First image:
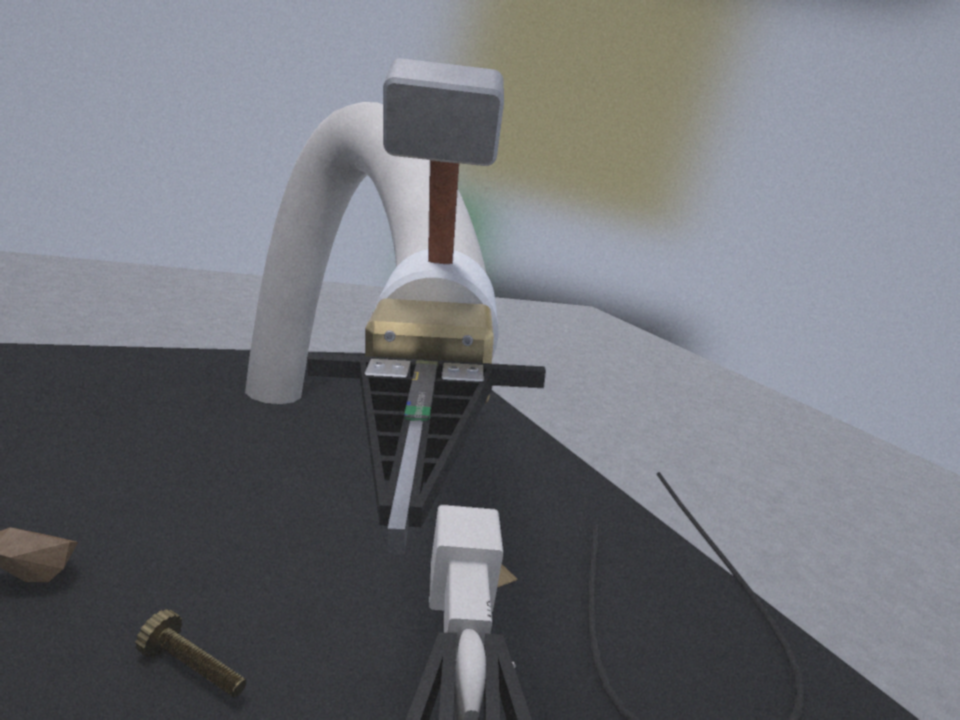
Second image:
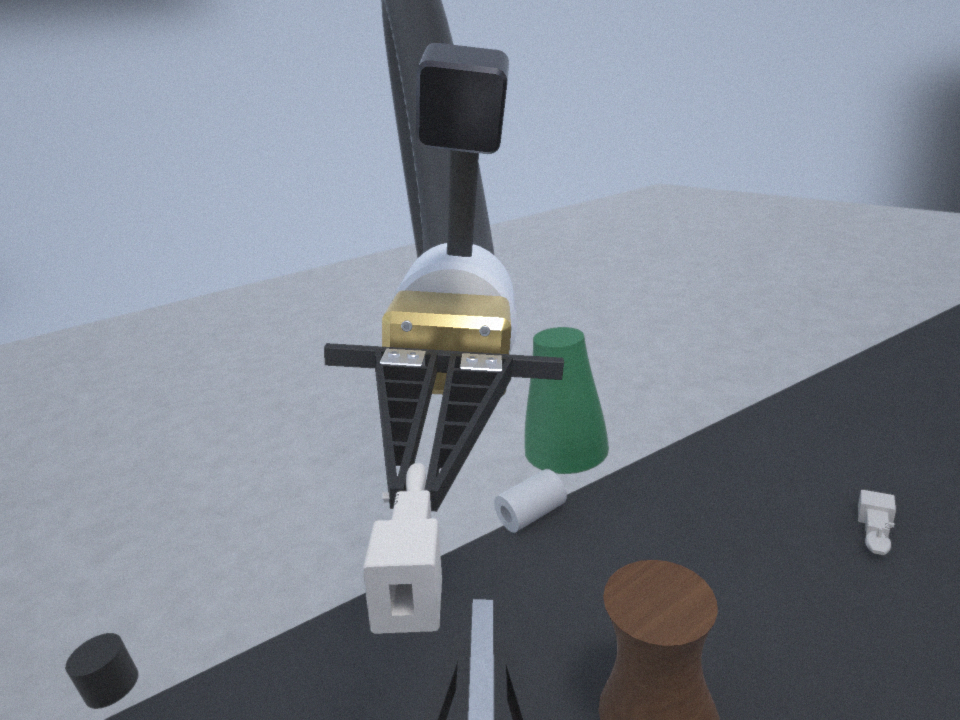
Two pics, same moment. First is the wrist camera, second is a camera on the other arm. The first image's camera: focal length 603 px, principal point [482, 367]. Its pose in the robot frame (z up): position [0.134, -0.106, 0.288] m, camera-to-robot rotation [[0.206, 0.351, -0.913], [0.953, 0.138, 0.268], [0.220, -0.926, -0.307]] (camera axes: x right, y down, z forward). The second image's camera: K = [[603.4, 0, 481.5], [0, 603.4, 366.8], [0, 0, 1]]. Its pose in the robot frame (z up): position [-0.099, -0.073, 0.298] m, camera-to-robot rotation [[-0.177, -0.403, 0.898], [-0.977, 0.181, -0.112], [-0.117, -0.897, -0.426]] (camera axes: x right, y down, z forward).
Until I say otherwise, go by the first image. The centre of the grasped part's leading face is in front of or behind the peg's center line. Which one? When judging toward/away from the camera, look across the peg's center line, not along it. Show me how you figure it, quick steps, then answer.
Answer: The first image: leading end at [464, 537], peg at [396, 541]
The second image: leading end at [401, 599], peg at [482, 613]
Let g be the gap along the axis, d the offset away from the first image's camera, and s the offset to the right in the first image
s ≈ 17.8 mm
In the first image it looks -3.7 mm out along the axis: 0.63 g + 0.78 d - 0.07 s = -3.7
In the second image it looks 2.6 mm out along the axis: 0.69 g - 0.72 d - 0.02 s = 2.6
Solving: g = 0.5 mm, d = -3.6 mm
Final answer: In front
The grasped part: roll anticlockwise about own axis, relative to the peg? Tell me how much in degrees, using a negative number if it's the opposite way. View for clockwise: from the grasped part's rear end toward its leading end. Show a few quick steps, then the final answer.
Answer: Across its leading end, its midline runs from [434, 534] to [493, 539]
Matched to the peg, that would run from [434, 536] to [493, 537]
So it's rolled about 4° clockwise
Final answer: -4
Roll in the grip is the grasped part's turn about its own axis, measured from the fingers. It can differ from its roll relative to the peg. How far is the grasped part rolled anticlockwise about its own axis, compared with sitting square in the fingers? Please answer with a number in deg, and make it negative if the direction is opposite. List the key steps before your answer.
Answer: Across its leading end, its midline runs from [434, 534] to [493, 539]
Square in the fingers, that would run from [434, 537] to [493, 537]
So it's rolled about 5° clockwise
Final answer: -5
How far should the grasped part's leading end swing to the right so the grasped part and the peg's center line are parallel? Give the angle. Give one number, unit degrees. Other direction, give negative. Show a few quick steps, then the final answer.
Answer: Leading end at [464, 537]
50 mm back along its center line: [469, 708]
If it were straight, that would be at [460, 708]
The difference has a component of 9.5 px to the right
At about 5.33 px/mm, that's 9.5 / 5.33 = 1.8 mm
Its rear end leans asin(1.8 / 50) = 2° that way, so its leading end points to the left
Final answer: 2
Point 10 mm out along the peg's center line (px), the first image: [391, 567]
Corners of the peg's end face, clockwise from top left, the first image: [387, 528], [404, 529], [404, 554], [387, 553]
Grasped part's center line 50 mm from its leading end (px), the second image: [418, 478]
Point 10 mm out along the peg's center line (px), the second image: [482, 582]
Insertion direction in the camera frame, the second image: [-0.01, 0.37, -0.93]
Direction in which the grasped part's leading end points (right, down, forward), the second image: [0.02, 0.37, -0.93]
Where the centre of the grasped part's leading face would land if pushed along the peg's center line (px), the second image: [401, 601]
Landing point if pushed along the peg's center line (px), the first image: [464, 536]
